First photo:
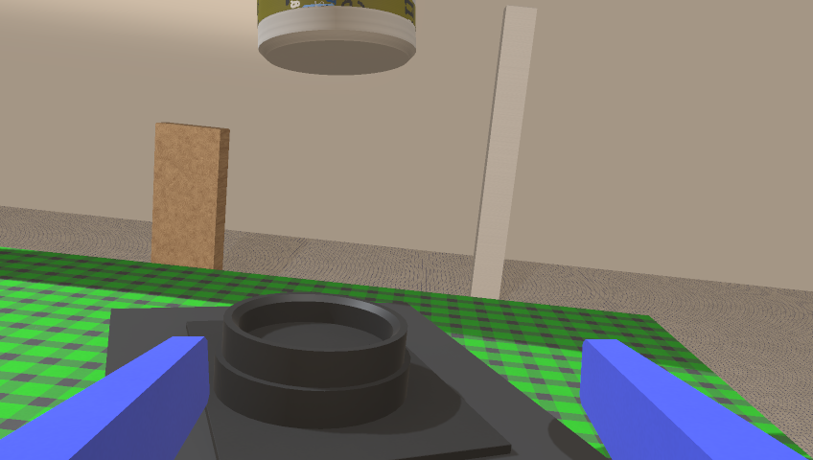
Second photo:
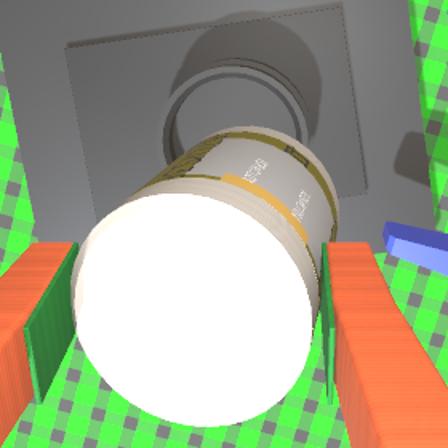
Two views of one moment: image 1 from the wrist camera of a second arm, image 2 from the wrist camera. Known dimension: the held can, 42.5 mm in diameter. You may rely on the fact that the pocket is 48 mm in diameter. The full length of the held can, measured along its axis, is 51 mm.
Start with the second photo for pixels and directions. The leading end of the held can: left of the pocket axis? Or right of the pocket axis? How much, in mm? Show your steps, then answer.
Leading end at (254,208), pocket at (232,142)
Gap along the axis ≈ 77.7 mm
Pushed straight in, it lands at (265,146)
Its miss has a component of 33.4 px right
Scale that way ≈ 2.68 px/mm
Offset = 33.4 / 2.68 = 12.5 mm
So: right, 12.5 mm

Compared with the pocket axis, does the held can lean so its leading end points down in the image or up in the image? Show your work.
Leading end at (254,208)
50 mm back along its center line: (184,317)
If it were straight, that would be at (237,298)
The difference has a component of 22.2 px down in the image
At about 5.81 px/mm, that's 22.2 / 5.81 = 3.8 mm
Its rear end leans asin(3.8 / 50) = 4° that way, so its leading end points up in the image
So: up

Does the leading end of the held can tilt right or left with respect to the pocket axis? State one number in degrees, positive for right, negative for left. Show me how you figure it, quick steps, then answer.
Leading end at (254,208)
50 mm back along its center line: (184,317)
If it were straight, that would be at (237,298)
The difference has a component of 53.5 px left
At about 6.08 px/mm, that's 53.5 / 6.08 = 8.8 mm
Its rear end leans asin(8.8 / 50) = 10° that way, so its leading end points right
So: 10

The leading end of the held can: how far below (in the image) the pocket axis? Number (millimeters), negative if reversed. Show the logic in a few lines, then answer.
Leading end at (254,208), pocket at (232,142)
Gap along the axis ≈ 77.7 mm
Pushed straight in, it lands at (265,146)
Its miss has a component of 4.8 px down in the image
Scale that way ≈ 2.64 px/mm
Offset = 4.8 / 2.64 = 1.8 mm
So: 1.8
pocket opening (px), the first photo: (317,317)
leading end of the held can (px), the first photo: (338,59)
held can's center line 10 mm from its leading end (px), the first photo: (337,22)
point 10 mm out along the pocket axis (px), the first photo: (320,287)
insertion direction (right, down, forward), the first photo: [-0.10, 0.98, 0.18]
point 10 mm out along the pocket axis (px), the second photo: (229,147)
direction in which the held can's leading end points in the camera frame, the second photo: [0.18, -0.18, 0.97]
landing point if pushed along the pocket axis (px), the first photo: (316,331)

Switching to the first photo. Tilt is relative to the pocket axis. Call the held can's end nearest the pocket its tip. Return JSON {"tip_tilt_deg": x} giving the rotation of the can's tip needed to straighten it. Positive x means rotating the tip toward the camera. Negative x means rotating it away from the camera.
{"tip_tilt_deg": -9}

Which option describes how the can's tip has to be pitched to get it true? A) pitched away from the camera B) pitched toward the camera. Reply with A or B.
A
